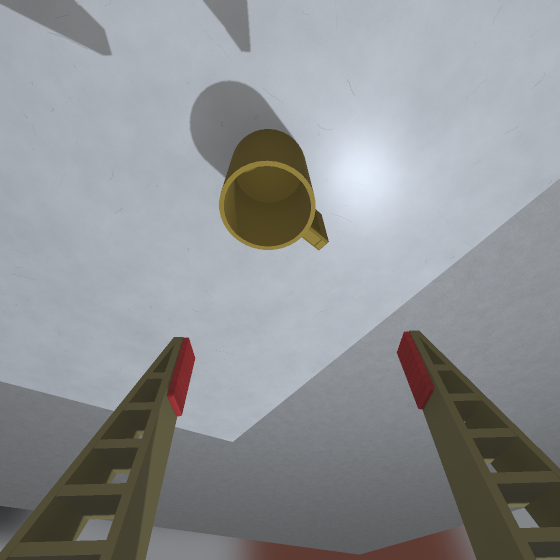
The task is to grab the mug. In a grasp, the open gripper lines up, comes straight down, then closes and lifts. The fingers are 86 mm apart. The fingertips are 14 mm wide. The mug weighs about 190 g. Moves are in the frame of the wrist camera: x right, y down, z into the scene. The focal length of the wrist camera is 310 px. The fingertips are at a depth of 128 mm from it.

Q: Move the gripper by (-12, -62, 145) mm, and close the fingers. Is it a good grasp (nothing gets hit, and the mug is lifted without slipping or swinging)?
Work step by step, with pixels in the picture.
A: Open fingertips: (224, 241) and (322, 238)
Their height above the table: 63 mm
Way in: a finger hits the mug at (325, 242).
Answer: No.
